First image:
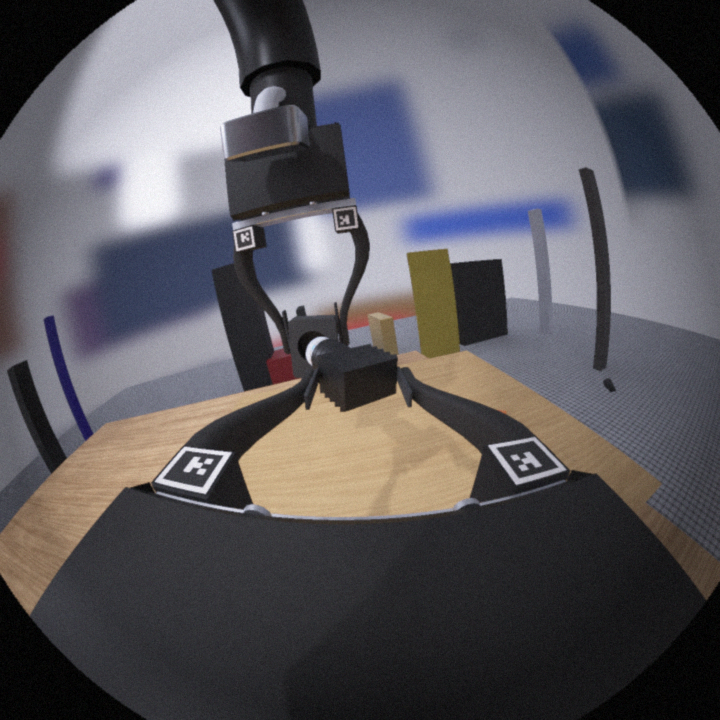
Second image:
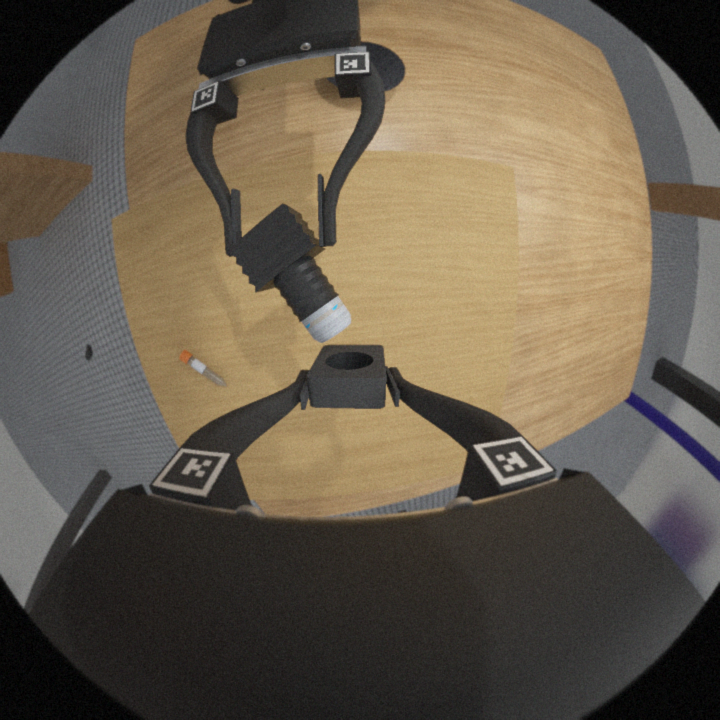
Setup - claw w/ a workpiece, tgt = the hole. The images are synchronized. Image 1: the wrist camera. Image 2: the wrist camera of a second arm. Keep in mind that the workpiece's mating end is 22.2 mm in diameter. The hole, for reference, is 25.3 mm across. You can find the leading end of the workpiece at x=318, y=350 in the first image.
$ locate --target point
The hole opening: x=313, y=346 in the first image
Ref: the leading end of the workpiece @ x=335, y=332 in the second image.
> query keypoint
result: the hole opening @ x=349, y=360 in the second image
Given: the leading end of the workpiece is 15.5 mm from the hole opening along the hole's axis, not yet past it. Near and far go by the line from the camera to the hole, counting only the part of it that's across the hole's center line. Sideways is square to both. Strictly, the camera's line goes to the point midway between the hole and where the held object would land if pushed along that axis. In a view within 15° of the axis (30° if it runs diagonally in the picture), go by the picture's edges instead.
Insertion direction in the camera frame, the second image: [0.02, 0.93, 0.36]
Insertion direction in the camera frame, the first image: [-0.03, -0.32, 0.95]
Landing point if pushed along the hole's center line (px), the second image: x=337, y=361
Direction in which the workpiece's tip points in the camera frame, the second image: [0.55, 0.80, 0.25]
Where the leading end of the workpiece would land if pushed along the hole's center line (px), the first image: x=321, y=344
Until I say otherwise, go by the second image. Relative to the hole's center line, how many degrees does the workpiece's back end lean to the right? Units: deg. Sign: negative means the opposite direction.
-32
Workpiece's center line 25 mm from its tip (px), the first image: x=335, y=361
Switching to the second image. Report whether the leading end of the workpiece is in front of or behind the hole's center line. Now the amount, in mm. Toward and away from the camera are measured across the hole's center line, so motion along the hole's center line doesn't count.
1 mm in front
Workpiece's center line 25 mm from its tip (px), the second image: x=307, y=291
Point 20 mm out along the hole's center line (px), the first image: x=309, y=355
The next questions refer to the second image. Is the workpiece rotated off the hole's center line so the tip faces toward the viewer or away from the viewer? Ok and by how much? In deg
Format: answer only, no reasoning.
6° toward
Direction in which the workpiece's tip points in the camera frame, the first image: [-0.56, -0.28, 0.78]
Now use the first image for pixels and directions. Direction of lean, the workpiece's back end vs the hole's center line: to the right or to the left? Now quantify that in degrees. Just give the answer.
29° right
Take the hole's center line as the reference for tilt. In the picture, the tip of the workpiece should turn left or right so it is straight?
right
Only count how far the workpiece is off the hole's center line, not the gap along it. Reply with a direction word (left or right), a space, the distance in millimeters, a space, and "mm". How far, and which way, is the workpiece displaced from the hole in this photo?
right 5 mm
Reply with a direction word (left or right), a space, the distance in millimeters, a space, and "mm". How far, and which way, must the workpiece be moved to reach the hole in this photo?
left 5 mm
